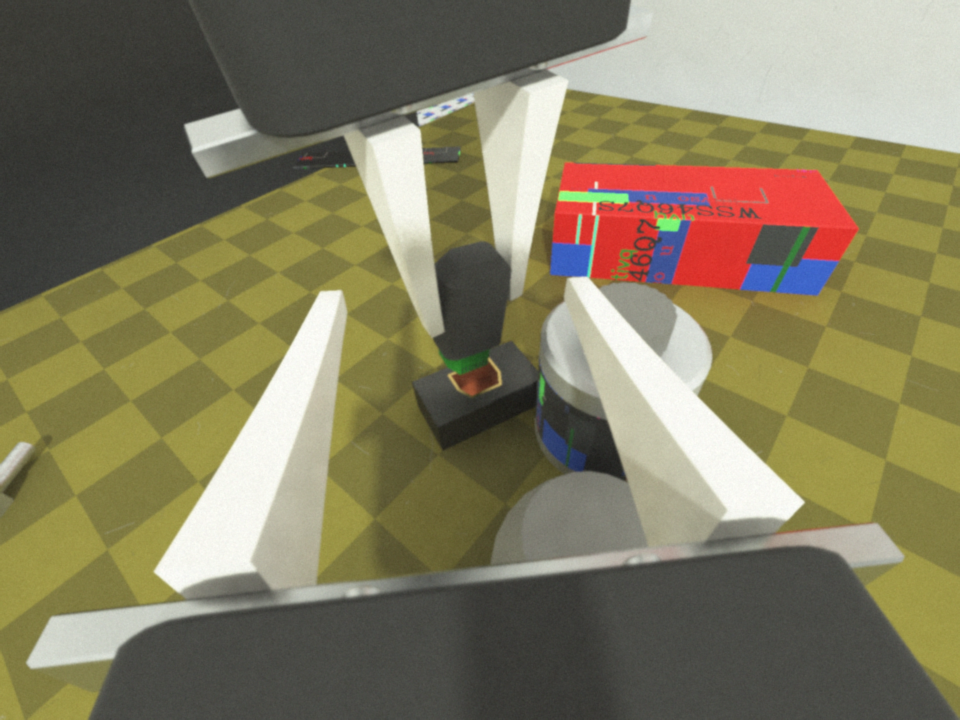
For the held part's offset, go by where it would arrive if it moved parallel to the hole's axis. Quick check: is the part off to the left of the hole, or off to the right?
It's off to the left.
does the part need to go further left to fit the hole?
no
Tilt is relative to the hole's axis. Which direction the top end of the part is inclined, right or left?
It is inclined to the right.
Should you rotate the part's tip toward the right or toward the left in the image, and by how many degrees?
Toward the right, 7°
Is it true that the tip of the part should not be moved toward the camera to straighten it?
No
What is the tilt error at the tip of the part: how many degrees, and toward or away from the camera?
2° away from the camera
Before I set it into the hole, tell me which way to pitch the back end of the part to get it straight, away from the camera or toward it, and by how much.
Away from the camera by 2°
